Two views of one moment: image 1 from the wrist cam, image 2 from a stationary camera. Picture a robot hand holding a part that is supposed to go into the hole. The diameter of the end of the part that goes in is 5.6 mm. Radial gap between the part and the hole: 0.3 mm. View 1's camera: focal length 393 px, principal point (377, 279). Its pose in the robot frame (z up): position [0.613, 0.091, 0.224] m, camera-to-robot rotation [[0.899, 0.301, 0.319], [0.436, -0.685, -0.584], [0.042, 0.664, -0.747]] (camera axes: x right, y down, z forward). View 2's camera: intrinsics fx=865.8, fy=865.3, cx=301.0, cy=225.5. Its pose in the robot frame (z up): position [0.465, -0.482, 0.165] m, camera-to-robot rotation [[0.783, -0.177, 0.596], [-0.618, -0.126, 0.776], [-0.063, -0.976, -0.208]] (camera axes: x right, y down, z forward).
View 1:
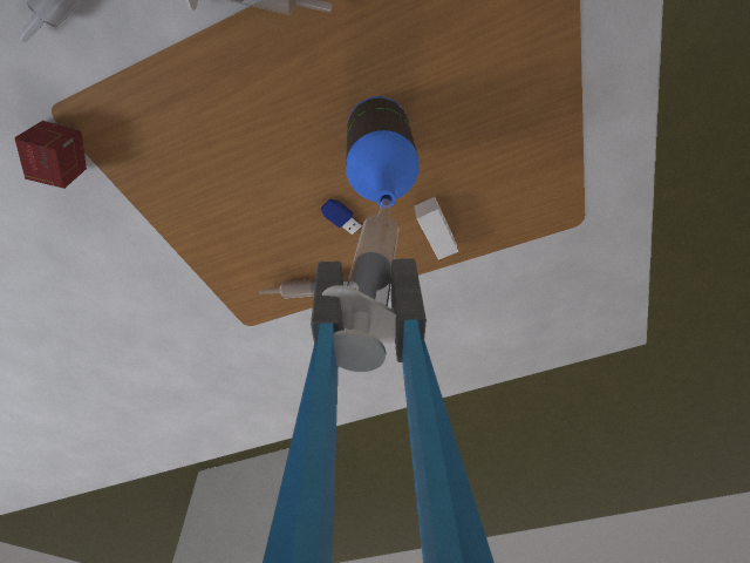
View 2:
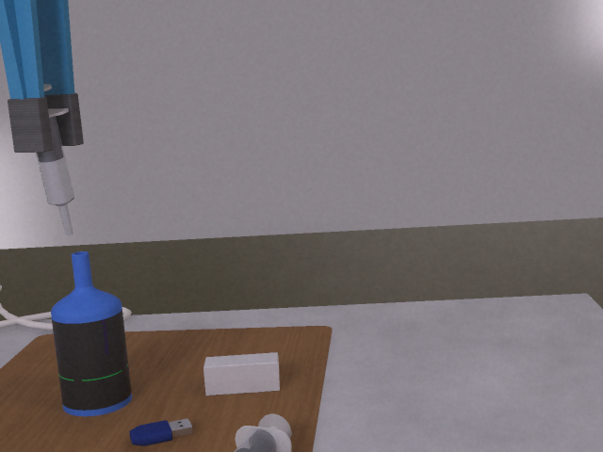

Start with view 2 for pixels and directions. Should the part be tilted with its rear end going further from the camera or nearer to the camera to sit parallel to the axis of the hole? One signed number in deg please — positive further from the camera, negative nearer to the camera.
7
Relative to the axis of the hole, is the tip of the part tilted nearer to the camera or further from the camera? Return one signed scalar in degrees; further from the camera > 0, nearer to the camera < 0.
7
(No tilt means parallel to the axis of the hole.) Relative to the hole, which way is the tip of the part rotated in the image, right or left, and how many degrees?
Right, 6 degrees
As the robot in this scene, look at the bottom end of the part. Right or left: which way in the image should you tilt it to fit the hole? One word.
left
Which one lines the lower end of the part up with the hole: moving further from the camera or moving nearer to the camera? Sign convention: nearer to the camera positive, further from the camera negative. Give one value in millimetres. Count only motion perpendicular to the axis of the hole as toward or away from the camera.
3
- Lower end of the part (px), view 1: (386, 202)
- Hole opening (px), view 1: (386, 199)
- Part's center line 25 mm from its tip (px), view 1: (379, 232)
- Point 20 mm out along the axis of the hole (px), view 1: (388, 221)
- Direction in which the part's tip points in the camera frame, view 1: [0.13, -0.66, 0.74]
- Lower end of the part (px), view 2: (69, 234)
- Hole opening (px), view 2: (79, 253)
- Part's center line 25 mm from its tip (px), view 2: (60, 195)
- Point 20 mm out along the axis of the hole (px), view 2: (76, 221)
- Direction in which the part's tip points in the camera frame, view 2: [0.13, 0.93, 0.35]
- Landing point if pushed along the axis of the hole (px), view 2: (72, 253)
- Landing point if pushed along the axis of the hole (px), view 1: (384, 190)
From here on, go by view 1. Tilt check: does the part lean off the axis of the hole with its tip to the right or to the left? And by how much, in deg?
10° right
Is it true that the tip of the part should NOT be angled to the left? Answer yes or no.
no
